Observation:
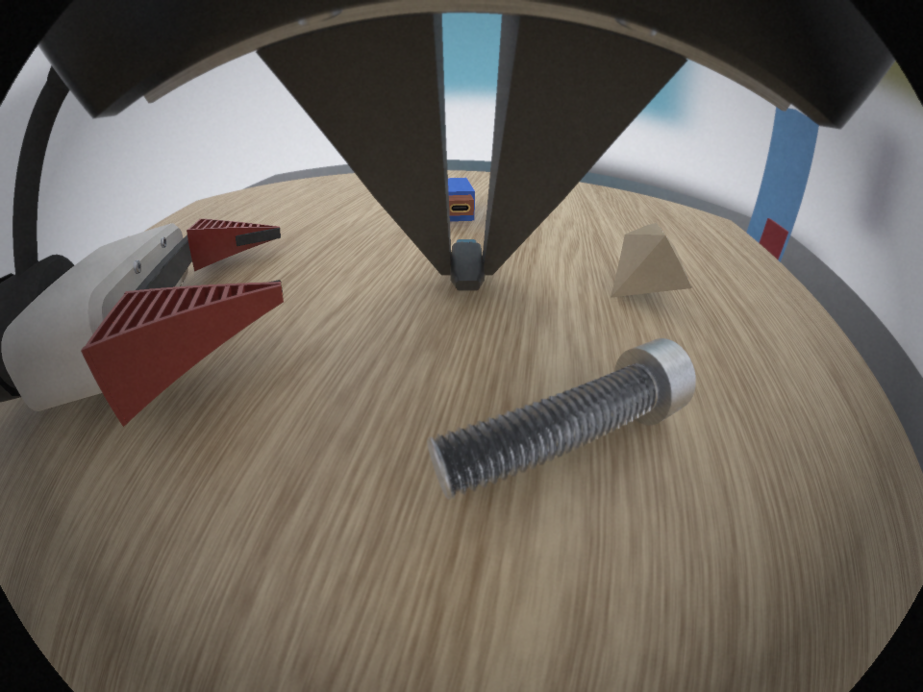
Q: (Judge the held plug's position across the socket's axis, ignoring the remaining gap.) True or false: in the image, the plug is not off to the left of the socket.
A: False
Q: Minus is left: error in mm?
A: -2.2 mm
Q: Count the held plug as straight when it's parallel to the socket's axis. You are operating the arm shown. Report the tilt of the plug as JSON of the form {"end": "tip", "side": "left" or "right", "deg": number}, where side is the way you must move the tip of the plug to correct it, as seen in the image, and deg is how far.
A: {"end": "tip", "side": "left", "deg": 6}
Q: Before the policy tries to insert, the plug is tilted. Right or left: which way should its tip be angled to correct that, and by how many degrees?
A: Left, 6 degrees
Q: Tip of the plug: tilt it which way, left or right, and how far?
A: 6° to the left
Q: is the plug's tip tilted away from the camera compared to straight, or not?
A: yes
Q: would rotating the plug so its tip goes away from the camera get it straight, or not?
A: no
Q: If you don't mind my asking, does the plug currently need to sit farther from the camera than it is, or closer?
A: closer
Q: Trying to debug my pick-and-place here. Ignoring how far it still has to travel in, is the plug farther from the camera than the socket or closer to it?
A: Farther
